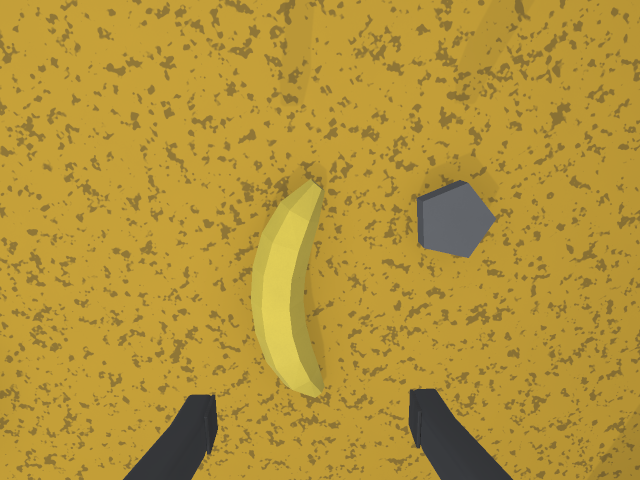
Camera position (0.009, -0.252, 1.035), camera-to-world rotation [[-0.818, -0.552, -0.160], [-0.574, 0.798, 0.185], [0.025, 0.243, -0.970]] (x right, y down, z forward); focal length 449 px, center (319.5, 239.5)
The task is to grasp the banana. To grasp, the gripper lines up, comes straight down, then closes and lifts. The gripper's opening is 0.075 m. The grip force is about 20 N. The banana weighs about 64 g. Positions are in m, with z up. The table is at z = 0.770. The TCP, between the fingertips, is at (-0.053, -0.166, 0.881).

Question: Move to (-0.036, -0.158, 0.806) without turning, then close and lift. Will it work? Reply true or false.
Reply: false

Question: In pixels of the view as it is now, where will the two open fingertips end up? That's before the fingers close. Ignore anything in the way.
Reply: (208, 322) and (345, 319)

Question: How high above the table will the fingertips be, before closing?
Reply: 0.036 m

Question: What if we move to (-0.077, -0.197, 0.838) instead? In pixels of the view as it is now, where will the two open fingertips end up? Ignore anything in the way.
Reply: (313, 333) and (469, 329)

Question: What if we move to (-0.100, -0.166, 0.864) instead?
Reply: (315, 440) and (483, 435)
